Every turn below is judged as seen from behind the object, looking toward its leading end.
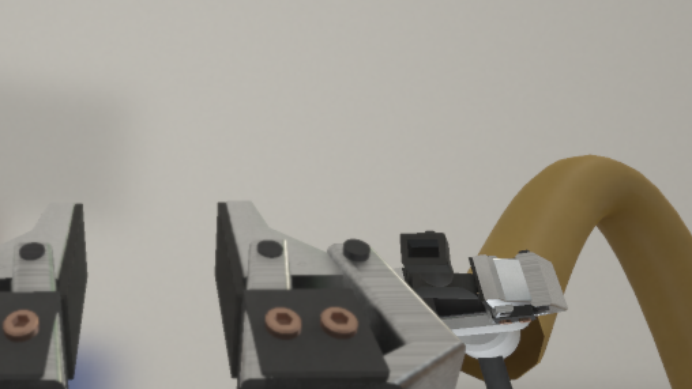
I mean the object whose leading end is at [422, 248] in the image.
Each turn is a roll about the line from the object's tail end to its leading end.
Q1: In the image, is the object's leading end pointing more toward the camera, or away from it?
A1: toward
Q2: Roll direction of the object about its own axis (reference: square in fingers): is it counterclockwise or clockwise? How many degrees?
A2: counterclockwise, 9°
